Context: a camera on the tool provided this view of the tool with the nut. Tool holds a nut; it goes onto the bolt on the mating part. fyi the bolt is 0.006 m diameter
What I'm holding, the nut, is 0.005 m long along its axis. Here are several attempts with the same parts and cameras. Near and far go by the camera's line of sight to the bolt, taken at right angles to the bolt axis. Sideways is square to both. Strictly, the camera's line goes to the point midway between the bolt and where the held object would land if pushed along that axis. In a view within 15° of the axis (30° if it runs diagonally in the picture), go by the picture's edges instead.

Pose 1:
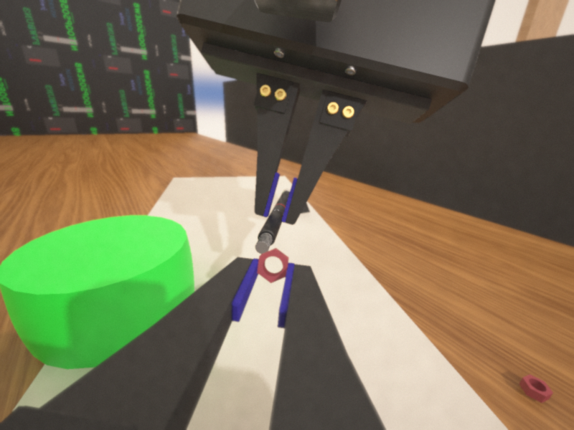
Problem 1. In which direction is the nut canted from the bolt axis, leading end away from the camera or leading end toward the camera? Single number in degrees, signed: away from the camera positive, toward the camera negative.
17
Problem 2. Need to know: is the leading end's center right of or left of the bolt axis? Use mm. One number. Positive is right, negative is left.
6.6
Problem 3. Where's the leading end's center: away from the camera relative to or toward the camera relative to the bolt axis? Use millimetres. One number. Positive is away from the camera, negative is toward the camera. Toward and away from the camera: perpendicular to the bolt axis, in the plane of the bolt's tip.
-5.5
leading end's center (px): (274, 263)
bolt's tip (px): (261, 247)
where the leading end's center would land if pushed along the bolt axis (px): (280, 242)
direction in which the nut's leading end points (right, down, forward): [0.05, 0.01, 1.00]

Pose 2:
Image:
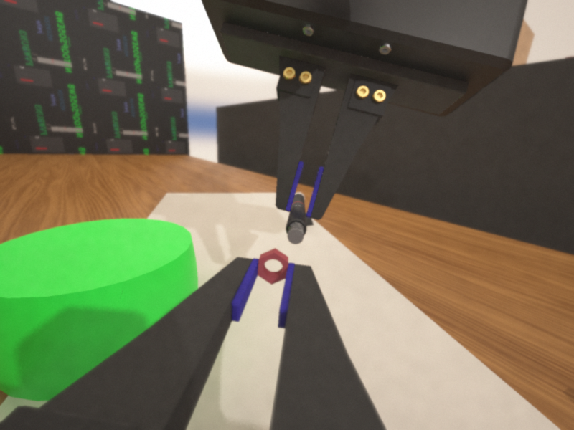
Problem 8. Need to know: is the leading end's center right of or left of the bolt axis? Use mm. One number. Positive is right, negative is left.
-5.6
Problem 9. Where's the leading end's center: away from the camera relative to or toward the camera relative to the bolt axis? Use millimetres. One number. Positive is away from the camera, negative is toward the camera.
9.6
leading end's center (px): (273, 262)
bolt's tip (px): (295, 236)
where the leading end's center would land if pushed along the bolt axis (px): (275, 258)
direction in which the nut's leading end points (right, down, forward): [0.01, -0.19, 0.98]

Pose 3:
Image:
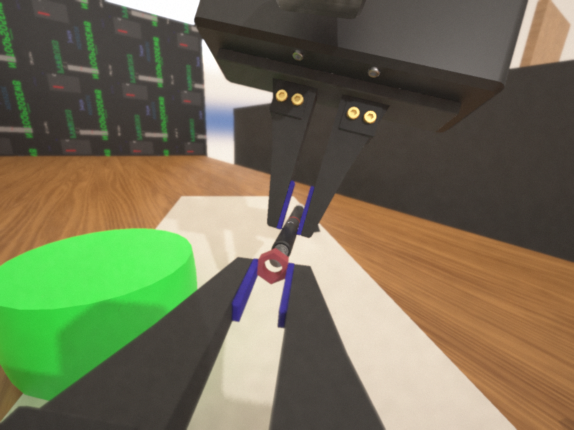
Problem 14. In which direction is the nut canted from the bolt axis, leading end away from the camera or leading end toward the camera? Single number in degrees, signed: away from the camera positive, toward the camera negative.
1
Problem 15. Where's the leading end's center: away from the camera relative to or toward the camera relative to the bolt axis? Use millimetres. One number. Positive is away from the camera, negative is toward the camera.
-1.4
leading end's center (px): (274, 263)
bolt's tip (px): (276, 260)
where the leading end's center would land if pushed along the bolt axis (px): (277, 256)
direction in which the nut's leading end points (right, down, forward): [0.09, -0.19, 0.98]
